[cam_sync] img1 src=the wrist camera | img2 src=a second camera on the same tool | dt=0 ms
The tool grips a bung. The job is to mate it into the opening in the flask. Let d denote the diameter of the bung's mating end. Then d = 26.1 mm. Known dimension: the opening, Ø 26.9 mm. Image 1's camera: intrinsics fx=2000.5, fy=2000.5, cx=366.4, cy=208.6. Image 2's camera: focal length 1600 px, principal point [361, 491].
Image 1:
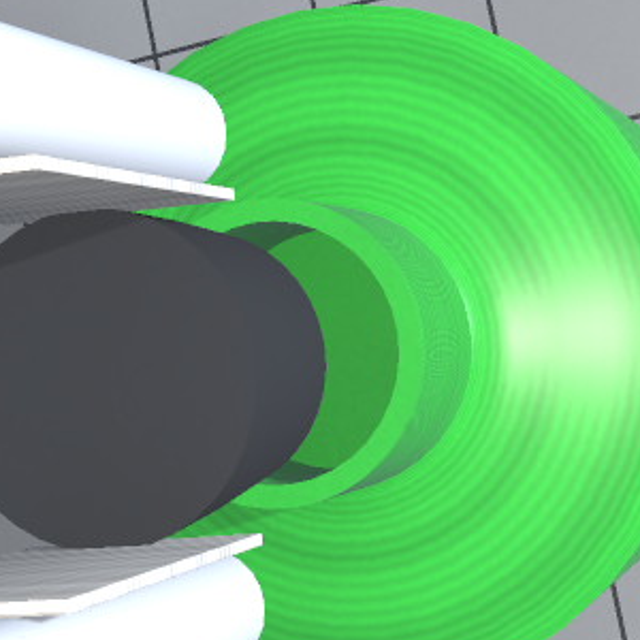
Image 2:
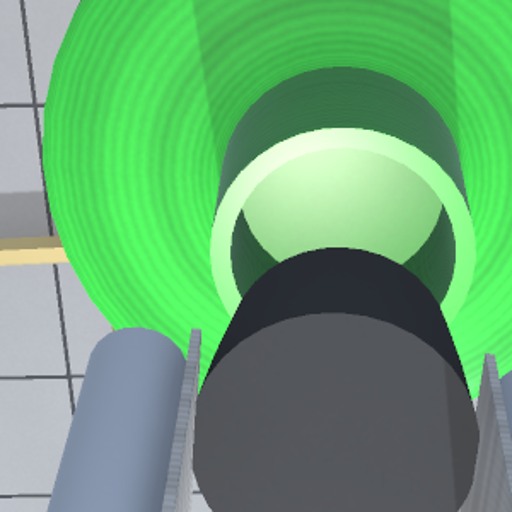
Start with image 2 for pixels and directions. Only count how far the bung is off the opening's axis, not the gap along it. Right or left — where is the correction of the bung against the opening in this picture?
Right
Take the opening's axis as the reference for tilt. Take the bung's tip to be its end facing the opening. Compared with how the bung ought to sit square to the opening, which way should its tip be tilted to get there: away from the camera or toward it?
Toward it
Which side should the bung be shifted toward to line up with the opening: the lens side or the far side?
the lens side
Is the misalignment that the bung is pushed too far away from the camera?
Yes
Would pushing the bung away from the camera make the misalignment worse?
Yes
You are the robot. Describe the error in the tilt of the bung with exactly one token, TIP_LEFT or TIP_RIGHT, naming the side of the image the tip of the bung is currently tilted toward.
TIP_RIGHT
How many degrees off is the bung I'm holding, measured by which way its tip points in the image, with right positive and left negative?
1.5°
